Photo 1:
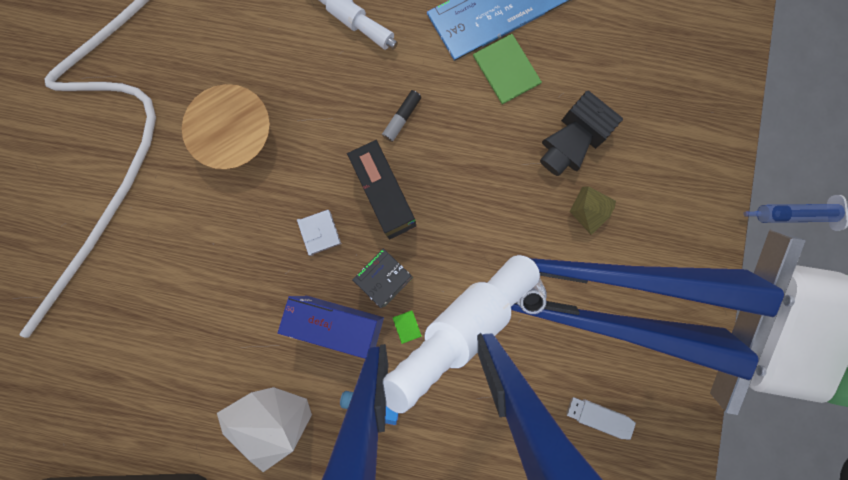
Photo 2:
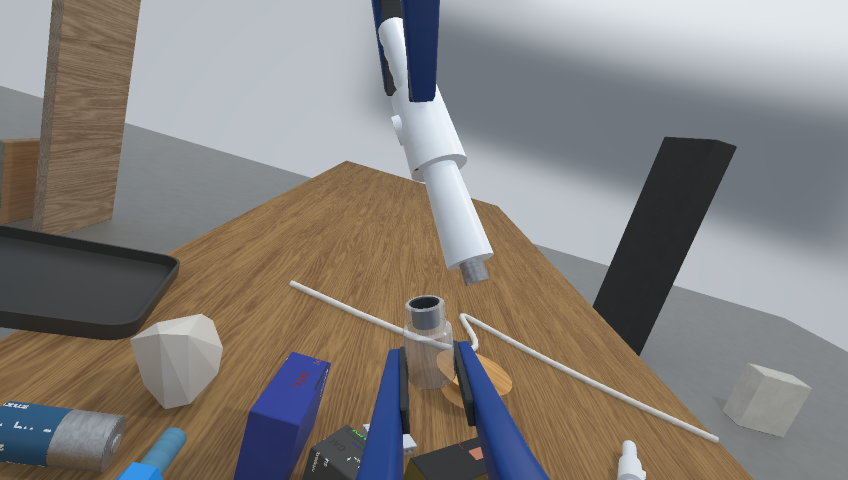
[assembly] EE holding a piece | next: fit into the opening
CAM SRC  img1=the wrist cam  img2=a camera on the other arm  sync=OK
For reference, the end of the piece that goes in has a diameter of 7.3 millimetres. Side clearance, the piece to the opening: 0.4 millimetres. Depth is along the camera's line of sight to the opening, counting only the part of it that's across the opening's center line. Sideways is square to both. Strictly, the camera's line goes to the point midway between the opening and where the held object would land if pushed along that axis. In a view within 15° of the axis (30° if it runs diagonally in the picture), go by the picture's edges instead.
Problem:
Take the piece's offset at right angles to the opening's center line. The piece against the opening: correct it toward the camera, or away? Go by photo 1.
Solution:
away
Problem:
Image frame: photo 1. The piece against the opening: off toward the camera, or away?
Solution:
toward the camera
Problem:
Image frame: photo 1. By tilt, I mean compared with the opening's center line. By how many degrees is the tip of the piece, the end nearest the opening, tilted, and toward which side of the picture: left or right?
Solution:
30° to the right
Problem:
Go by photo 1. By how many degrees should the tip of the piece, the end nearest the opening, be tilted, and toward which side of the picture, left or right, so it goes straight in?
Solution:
30° to the left
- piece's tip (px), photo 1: (528, 266)
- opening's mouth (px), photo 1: (533, 302)
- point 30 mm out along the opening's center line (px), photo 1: (545, 335)
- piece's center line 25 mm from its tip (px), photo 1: (502, 291)
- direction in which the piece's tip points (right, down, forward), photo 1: [0.56, -0.33, 0.76]
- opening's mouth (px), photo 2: (424, 302)
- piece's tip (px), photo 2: (477, 282)
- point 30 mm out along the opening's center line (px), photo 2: (413, 198)
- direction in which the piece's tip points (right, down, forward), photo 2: [0.29, 0.93, -0.23]
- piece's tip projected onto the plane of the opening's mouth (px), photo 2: (478, 288)
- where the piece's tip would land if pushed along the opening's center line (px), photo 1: (527, 264)
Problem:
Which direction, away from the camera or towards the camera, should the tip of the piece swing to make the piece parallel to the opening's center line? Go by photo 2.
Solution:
away
